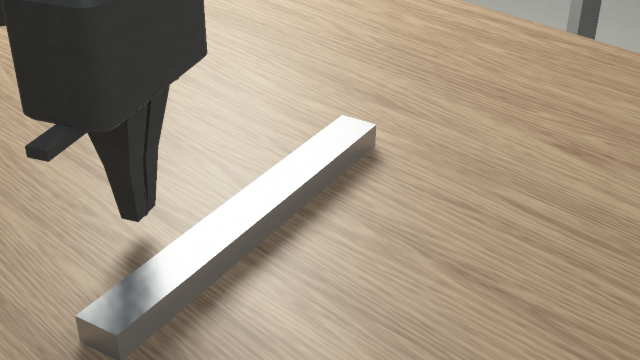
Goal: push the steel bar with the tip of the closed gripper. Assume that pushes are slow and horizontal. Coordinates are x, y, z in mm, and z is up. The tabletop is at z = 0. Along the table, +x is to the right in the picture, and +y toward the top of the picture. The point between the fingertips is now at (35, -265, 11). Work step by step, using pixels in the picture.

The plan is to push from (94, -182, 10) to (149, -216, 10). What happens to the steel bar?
Center of mass: (252, 215)
Path: (263, 138) to (358, 167)
Looking along the push, its line passes 68 mm left of the center of mass.
Pushing on the left turns it clockwise.
Answer: It slides, and turns clockwise by about 20° (seen from above).
